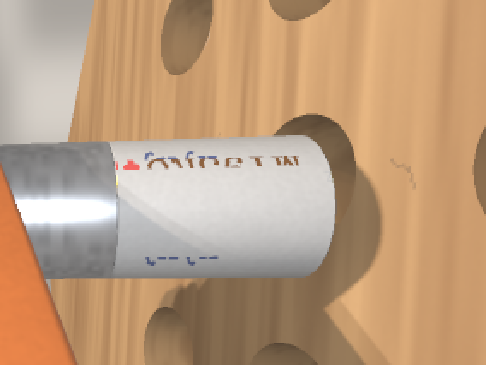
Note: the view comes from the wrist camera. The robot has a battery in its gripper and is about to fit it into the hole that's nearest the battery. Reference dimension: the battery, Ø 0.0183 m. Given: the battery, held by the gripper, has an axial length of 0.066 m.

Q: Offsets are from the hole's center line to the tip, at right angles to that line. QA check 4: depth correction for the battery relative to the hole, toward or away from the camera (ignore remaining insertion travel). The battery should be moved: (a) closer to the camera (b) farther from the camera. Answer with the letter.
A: b

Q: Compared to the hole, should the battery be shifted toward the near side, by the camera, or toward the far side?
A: Toward the far side, 6 mm.

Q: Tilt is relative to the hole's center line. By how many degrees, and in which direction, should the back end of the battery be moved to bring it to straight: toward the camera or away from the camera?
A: 15.4°, toward the camera

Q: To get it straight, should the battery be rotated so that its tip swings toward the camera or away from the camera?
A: Away from the camera

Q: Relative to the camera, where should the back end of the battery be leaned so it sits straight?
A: Toward the camera

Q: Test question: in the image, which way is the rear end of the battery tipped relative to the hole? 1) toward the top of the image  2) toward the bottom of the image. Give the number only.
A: 2

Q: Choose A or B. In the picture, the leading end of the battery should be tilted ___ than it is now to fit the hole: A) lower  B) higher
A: A

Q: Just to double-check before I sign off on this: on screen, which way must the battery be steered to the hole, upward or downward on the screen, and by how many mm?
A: Upward, 3 mm

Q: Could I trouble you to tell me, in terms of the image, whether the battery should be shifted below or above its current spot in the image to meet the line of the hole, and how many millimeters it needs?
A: Above, 3 mm

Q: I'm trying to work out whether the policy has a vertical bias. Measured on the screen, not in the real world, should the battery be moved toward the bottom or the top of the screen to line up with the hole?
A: Top
